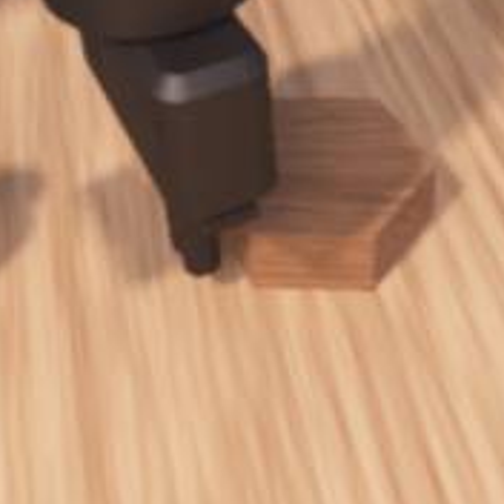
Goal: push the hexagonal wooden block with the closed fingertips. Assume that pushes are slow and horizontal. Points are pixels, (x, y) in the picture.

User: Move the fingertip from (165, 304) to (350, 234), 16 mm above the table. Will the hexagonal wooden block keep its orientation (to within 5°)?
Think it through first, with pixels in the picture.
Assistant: In the picture, it goes mostly right.
The center of mass is at (318, 189).
The push's line passes below the center of mass.
Pushing right, below the center of mass, turns it counterclockwise.
Answer: No
